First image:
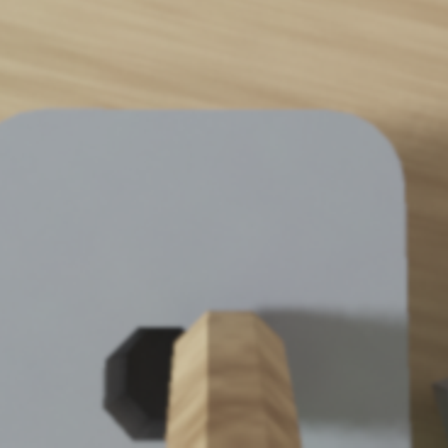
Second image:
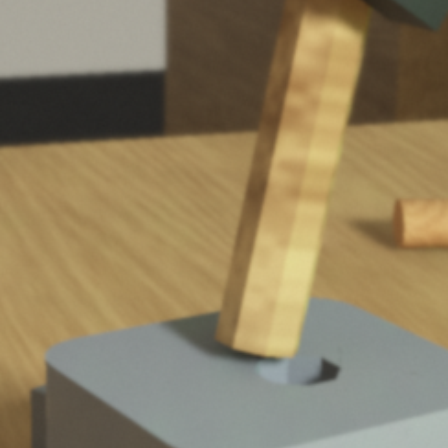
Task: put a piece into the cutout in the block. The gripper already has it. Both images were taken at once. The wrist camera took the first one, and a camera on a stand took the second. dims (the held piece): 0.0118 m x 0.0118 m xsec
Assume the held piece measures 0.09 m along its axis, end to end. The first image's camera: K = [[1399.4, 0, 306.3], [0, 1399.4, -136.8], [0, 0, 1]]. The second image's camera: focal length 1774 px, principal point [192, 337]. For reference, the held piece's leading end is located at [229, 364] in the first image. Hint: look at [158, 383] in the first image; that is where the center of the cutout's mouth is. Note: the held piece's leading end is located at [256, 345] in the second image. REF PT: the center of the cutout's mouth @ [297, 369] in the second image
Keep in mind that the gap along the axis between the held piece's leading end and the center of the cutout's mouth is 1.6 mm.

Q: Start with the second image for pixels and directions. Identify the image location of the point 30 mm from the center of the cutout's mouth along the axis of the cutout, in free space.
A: [304, 167]
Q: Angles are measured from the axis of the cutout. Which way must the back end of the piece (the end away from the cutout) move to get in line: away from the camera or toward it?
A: Toward it
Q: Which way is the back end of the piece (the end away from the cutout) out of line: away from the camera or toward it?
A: Away from the camera
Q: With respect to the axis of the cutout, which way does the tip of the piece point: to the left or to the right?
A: left
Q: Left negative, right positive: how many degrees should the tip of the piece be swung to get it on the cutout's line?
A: 10.3°
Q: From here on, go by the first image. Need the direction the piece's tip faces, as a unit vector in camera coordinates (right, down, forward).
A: [-0.07, 0.07, 1.00]
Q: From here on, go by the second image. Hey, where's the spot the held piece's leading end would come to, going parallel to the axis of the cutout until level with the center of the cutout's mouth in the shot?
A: [255, 355]
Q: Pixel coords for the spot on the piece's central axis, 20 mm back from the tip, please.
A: [284, 213]
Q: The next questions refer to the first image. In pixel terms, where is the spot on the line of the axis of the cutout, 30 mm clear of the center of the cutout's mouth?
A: [139, 400]
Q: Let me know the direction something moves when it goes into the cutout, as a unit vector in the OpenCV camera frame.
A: [-0.05, 0.30, 0.95]
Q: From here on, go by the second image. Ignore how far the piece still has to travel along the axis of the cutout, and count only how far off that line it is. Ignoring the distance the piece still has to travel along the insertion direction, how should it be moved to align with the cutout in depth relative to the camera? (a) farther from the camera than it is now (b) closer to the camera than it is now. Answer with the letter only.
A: b
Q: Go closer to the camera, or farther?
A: Closer.
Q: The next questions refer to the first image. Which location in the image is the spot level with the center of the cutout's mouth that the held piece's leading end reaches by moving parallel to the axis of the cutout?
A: [229, 364]
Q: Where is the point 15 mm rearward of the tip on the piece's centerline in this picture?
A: [231, 407]
